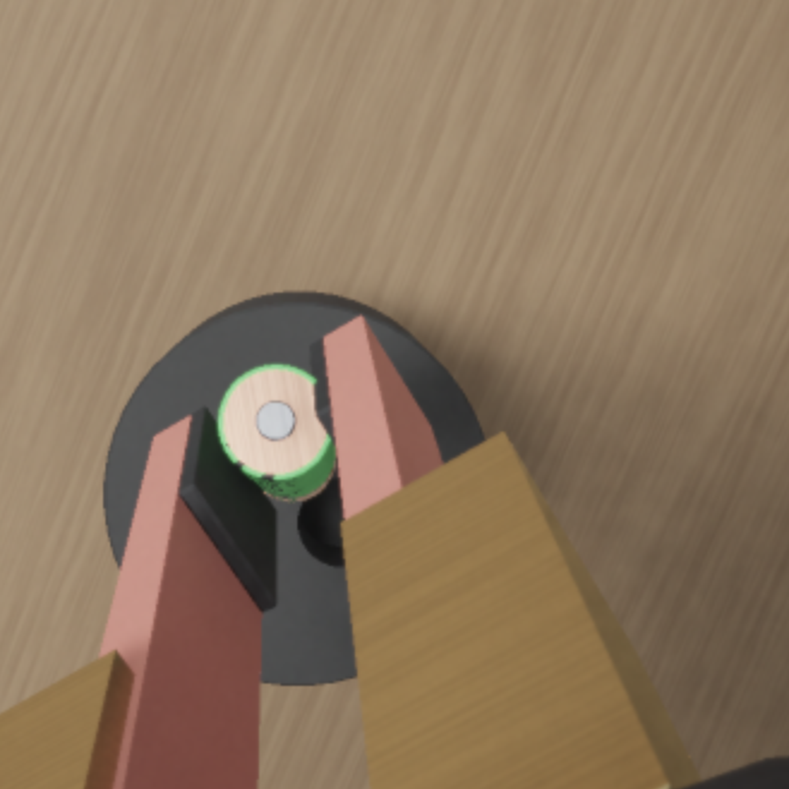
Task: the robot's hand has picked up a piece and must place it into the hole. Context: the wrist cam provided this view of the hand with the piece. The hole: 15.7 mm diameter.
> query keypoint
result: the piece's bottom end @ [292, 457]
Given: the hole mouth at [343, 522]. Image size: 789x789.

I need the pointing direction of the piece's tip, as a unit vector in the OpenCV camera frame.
[0.02, 0.18, 0.98]

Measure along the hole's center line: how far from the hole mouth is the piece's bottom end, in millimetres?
Hard to tell when looking along the axis: probably 7 to 30 mm. A look from the side would settle it.

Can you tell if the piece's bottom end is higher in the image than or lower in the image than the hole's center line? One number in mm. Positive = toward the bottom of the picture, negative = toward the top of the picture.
-13.2

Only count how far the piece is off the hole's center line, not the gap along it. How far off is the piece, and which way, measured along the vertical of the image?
13.2 mm toward the top

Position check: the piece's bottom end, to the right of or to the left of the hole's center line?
left

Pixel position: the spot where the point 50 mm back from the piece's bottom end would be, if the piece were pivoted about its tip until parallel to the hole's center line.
[287, 531]

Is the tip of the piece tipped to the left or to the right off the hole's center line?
right

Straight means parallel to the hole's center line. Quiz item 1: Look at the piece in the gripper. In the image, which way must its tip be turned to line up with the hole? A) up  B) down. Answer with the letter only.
A

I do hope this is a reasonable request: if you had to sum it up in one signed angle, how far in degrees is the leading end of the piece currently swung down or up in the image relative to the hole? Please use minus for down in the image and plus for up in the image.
-15°

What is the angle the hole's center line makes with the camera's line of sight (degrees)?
13°

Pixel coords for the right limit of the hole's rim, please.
[388, 522]

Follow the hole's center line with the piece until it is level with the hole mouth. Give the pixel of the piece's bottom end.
[292, 446]

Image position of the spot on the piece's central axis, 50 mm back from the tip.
[275, 421]
